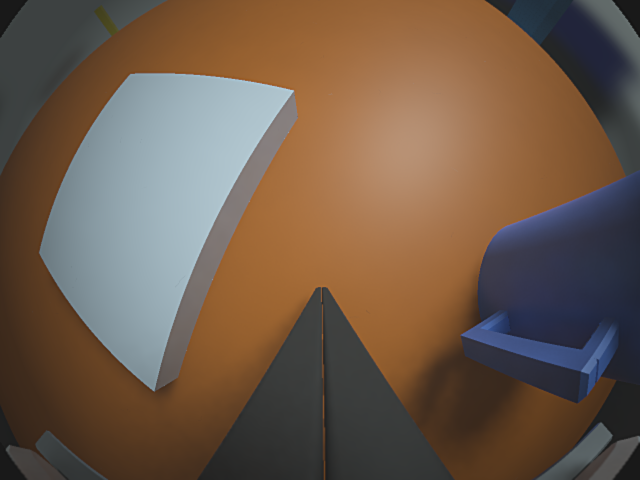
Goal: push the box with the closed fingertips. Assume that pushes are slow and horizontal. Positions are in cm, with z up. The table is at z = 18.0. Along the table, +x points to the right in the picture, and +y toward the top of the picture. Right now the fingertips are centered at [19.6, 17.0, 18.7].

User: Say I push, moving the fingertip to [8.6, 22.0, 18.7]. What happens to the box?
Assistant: It slides along with almost no turn.
